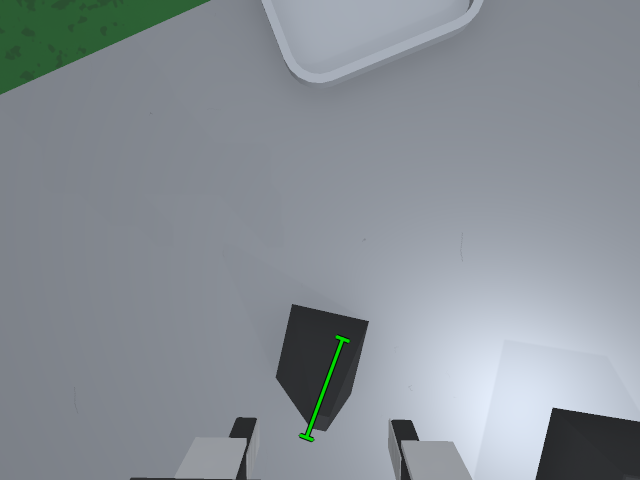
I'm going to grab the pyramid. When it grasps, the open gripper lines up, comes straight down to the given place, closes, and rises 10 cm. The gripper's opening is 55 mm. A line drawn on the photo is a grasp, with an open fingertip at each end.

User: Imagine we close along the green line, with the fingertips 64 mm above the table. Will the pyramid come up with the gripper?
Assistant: Yes.
